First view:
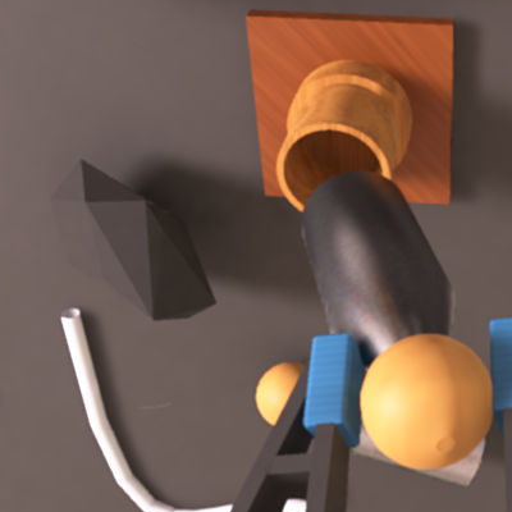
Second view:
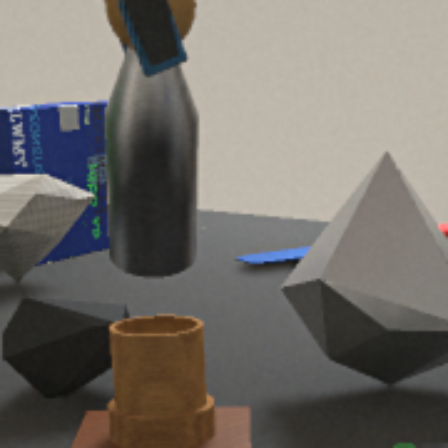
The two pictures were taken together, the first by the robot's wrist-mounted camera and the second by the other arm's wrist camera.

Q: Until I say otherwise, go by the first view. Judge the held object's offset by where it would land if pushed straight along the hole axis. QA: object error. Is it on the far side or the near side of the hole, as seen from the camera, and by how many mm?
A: Near side, 2.9 mm
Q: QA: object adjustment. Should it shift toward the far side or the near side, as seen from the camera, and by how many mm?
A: Far side, 2.9 mm
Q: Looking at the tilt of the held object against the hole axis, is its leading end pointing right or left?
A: Left
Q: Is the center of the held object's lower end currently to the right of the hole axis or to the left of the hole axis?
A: Right
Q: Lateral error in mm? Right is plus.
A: 6.8 mm
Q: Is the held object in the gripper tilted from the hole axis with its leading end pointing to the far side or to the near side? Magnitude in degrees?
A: Far side, 10 degrees
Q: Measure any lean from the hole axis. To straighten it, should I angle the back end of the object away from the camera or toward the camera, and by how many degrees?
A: Away from the camera, 10 degrees
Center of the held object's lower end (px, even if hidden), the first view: [355, 218]
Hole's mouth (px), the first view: [333, 174]
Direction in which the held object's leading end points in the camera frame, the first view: [-0.29, -0.47, 0.83]
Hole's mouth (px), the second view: [156, 325]
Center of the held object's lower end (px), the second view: [153, 256]
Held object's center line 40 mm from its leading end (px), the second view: [151, 87]
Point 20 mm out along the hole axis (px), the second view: [151, 244]
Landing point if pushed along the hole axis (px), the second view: [157, 331]
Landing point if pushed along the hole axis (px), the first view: [367, 173]
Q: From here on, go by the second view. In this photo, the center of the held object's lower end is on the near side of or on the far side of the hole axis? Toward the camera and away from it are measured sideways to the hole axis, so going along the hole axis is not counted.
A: Near side
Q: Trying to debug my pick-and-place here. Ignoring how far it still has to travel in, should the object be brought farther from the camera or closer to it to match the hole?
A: Farther
